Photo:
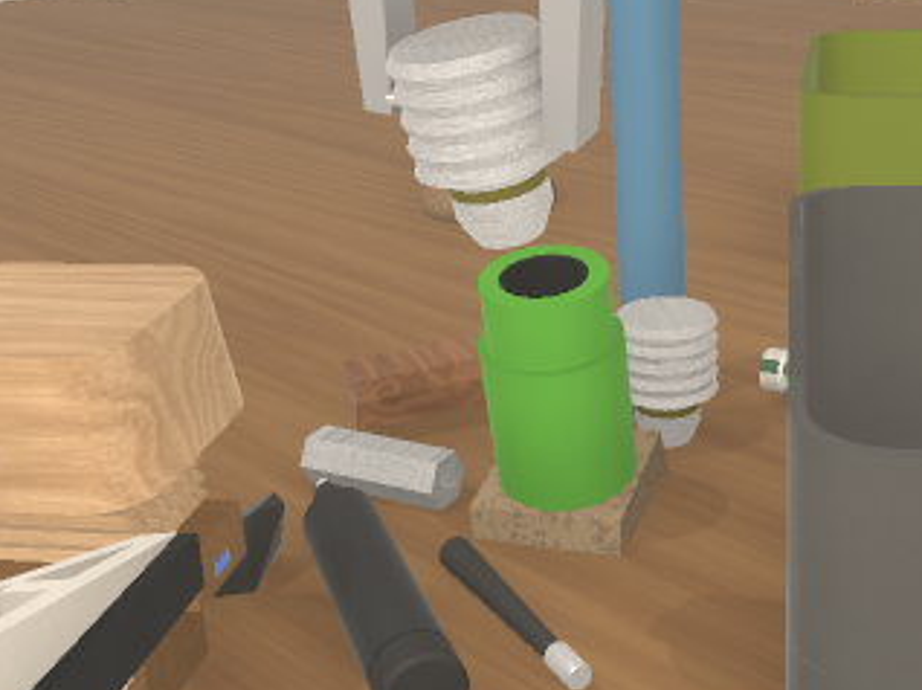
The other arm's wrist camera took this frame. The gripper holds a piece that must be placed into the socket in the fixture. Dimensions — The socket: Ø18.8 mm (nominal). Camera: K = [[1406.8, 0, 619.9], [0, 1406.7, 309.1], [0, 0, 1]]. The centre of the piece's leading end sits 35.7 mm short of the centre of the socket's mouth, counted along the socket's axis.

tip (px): (511, 233)
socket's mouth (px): (543, 275)
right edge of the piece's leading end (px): (544, 226)
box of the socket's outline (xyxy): [499, 254, 587, 297]
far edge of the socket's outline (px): (540, 255)
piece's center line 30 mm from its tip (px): (469, 63)
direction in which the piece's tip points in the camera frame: [0.19, 0.87, 0.45]
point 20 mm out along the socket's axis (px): (532, 189)
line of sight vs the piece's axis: 67 degrees
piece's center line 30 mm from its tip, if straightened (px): (488, 63)
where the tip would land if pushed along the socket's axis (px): (535, 409)
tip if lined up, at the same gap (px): (523, 118)

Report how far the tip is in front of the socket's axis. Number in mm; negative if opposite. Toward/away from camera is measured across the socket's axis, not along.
+51

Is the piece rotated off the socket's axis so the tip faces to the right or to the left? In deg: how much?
right, 6 degrees

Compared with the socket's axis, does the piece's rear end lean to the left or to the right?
left

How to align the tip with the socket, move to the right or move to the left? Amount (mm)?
right, 5 mm

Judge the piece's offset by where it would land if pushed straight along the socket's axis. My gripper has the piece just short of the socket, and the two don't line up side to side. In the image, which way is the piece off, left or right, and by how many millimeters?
Left, 5 mm

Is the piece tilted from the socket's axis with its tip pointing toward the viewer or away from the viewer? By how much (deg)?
toward, 3 degrees
